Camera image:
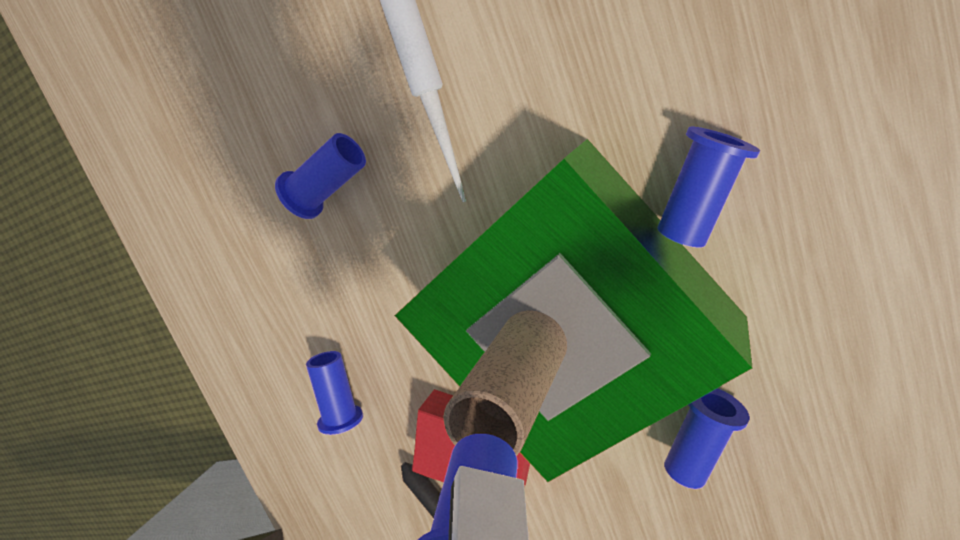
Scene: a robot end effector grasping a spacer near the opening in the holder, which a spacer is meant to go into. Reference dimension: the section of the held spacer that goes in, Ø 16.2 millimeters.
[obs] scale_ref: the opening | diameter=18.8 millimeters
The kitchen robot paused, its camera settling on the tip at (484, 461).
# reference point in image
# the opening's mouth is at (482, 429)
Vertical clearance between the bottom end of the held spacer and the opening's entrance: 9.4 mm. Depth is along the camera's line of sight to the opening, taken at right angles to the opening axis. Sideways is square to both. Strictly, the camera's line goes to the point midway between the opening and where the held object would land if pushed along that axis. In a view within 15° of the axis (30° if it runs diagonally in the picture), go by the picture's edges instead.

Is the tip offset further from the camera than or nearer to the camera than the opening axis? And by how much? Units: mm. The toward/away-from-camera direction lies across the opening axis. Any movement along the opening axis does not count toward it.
0 mm

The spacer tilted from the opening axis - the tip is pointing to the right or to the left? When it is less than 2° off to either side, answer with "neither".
Left

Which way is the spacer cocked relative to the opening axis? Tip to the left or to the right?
Left

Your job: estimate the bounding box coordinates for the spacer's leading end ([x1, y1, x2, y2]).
[451, 433, 517, 487]

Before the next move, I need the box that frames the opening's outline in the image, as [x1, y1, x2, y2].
[448, 397, 517, 459]

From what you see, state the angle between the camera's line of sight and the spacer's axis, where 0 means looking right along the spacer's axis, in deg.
41°

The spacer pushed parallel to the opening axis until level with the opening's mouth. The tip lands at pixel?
(496, 438)
